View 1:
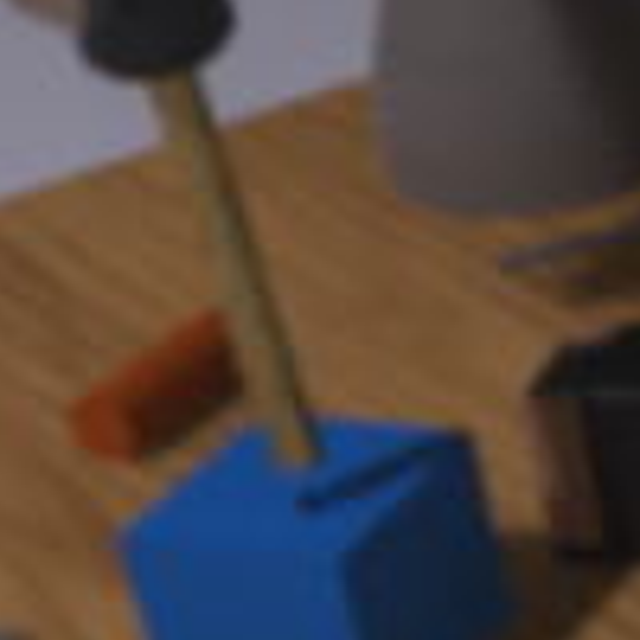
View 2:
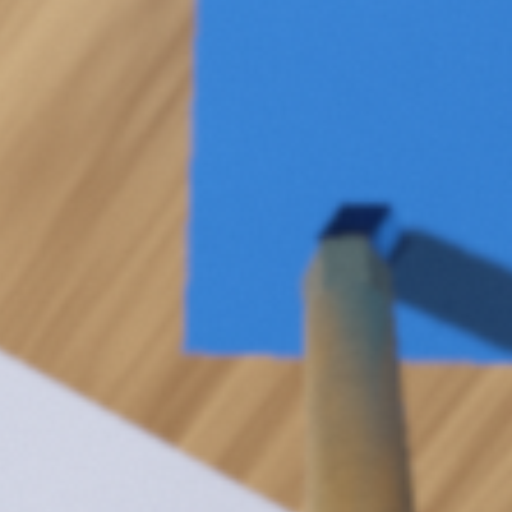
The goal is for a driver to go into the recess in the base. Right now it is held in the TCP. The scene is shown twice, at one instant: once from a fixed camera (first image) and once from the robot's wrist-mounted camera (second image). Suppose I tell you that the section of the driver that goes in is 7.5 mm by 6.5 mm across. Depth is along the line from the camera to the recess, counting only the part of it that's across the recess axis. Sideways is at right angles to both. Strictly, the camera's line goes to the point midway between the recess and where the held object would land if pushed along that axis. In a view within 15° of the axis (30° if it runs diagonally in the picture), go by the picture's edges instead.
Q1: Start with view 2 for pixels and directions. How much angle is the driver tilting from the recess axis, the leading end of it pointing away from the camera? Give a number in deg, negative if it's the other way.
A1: 4.3

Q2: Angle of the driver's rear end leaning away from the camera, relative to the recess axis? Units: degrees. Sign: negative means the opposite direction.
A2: -4.3

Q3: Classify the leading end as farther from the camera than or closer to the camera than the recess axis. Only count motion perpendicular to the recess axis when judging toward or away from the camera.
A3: closer

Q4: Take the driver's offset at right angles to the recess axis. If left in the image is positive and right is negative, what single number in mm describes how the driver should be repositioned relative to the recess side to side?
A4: -1.7 mm

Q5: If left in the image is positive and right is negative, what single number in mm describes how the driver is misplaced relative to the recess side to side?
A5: +1.7 mm

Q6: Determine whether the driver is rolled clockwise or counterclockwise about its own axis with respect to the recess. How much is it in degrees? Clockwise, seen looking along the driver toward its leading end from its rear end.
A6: counterclockwise, 8.7°

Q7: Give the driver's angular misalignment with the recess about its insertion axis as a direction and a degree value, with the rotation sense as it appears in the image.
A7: anticlockwise 8.7 deg
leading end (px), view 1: x=301, y=465
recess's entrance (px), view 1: x=321, y=500
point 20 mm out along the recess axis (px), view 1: x=292, y=381
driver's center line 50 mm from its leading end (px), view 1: x=198, y=155
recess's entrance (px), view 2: x=363, y=239
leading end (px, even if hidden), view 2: x=346, y=271
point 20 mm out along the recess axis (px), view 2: x=373, y=363
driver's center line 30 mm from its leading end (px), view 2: x=358, y=454
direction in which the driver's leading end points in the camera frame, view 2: [-0.01, -0.26, 0.97]
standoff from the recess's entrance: 6.8 mm
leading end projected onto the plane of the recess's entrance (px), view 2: x=343, y=231
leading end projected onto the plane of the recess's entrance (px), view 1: x=311, y=505

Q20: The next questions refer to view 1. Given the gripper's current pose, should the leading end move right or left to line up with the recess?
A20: right

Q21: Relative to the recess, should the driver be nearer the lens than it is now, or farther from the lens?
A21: Farther
